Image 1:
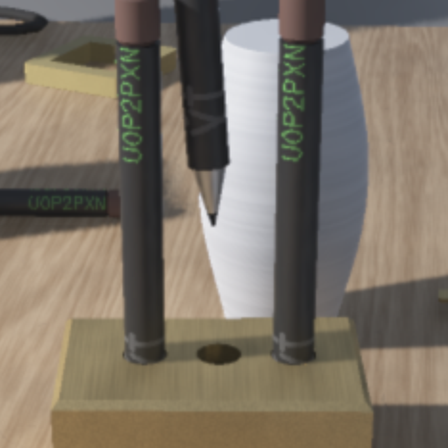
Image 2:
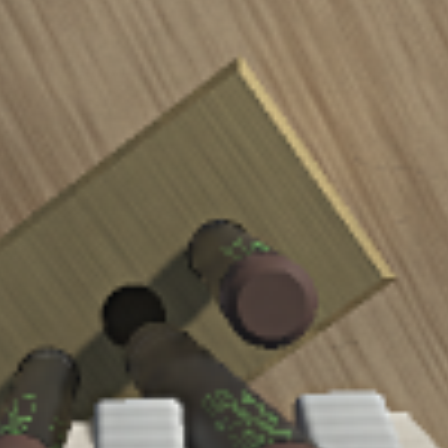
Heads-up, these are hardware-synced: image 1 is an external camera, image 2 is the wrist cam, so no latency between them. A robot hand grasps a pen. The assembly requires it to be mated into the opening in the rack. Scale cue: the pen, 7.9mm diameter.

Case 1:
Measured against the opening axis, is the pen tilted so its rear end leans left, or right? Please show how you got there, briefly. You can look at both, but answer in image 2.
Leading end at [148, 344]
50 mm back along its center line: [209, 414]
If it were straight, that would be at [158, 418]
The difference has a component of 50.1 px right
At about 12.07 px/mm, that's 50.1 / 12.07 = 4.2 mm
Its rear end leans asin(4.2 / 50) = 5° that way, so its leading end points left
=> Right

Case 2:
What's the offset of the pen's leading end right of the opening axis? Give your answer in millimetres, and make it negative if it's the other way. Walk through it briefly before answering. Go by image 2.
Leading end at [148, 344], opening at [132, 316]
Gap along the axis ≈ 25.8 mm
Pushed straight in, it lands at [145, 320]
Its miss has a component of 12.8 px right
Scale that way ≈ 7.54 px/mm
Offset = 12.8 / 7.54 = 1.7 mm
=> 1.7
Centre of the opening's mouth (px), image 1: [218, 354]
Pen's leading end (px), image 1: [213, 226]
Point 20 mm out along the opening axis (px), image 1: [219, 258]
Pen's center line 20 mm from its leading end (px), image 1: [205, 121]
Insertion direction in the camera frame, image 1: [0.04, 0.91, 0.42]
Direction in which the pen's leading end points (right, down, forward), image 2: [0.00, -0.21, 0.98]
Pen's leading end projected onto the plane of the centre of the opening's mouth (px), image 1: [213, 350]
